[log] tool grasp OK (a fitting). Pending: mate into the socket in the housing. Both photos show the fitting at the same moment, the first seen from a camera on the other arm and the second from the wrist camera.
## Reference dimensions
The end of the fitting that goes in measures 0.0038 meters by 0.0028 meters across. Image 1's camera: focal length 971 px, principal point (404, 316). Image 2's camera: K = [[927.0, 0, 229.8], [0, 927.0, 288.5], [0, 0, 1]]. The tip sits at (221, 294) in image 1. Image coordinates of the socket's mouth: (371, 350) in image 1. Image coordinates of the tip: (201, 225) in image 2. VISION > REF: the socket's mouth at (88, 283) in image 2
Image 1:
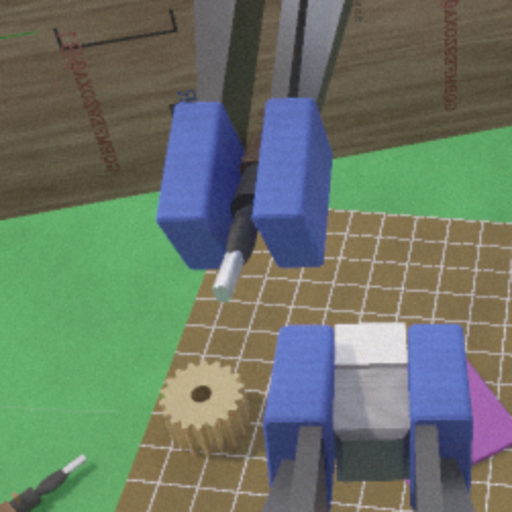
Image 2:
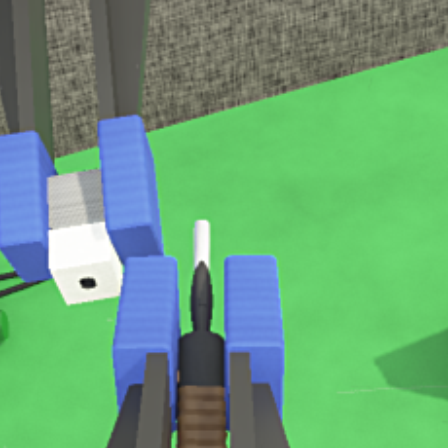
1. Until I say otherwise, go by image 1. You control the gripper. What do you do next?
Tilt the fitting's tail end 7 degrees to the left, pivoting on its tip. Turn it 11 degrees anticlockwise, as seen from its tail end. Shift the fitting 27 mm to the right and 11 mm away from the viewer. Then push it straight in.
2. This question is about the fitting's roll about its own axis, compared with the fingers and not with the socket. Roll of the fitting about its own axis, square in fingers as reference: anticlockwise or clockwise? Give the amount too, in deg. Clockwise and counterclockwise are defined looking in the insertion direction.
Unclear from this view: somewhere between 20 degrees clockwise and 13 degrees anticlockwise. I'd look again from closer, or from another side.
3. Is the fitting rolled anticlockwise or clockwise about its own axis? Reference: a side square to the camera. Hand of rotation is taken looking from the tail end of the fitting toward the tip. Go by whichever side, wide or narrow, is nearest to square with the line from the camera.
clockwise
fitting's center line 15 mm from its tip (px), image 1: (240, 243)
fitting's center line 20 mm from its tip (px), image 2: (201, 316)
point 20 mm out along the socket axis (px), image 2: (92, 367)
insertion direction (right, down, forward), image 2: [-0.13, -0.83, 0.54]
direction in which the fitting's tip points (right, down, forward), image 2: [-0.01, -0.87, 0.50]
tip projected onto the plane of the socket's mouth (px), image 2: (201, 222)
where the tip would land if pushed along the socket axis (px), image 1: (221, 296)
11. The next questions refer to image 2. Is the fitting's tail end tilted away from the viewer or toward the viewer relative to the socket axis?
away
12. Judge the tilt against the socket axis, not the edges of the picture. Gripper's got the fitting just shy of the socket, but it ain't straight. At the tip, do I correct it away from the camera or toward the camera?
Away
